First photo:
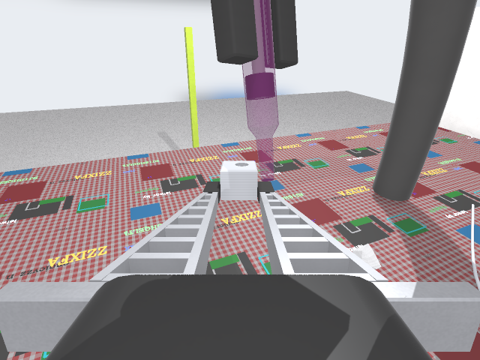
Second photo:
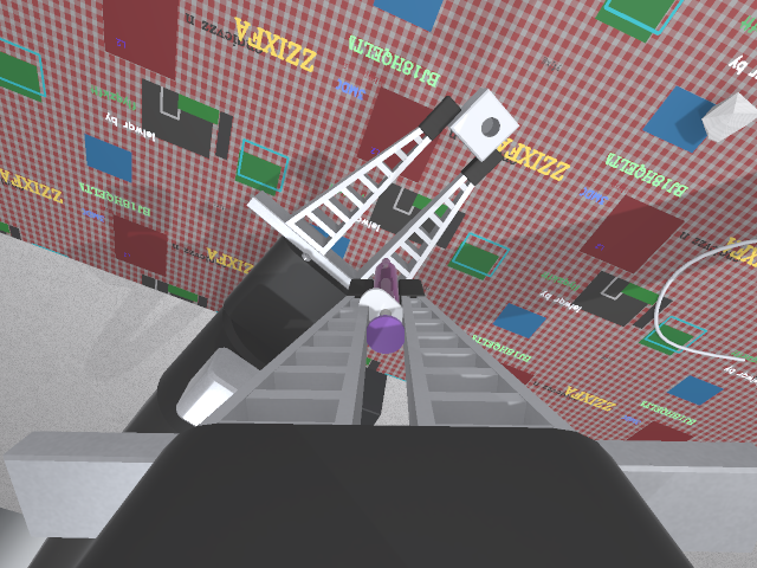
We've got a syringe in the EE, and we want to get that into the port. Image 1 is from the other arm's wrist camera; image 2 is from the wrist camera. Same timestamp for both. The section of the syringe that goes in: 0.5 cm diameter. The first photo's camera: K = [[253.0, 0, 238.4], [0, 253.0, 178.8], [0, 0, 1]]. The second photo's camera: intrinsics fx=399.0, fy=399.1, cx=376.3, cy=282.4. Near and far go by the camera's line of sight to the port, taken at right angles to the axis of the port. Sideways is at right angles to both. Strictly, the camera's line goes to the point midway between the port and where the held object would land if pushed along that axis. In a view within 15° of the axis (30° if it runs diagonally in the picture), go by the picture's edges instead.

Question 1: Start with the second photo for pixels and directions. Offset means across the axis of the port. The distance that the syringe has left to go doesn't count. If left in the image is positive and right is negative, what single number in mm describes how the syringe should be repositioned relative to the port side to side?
-62.2 mm
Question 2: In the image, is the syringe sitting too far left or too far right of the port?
Left
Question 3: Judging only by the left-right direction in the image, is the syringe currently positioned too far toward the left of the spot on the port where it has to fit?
Yes
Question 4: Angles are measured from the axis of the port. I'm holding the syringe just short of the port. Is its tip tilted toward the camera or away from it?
Away from the camera.
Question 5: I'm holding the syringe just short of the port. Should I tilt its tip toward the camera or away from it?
Toward the camera.
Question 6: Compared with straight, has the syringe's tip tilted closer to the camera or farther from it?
Farther from the camera.
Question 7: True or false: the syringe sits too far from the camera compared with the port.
True
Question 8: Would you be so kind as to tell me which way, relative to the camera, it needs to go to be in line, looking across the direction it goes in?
Toward the camera
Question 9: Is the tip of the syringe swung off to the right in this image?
No.
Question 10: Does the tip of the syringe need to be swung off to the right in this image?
Yes.
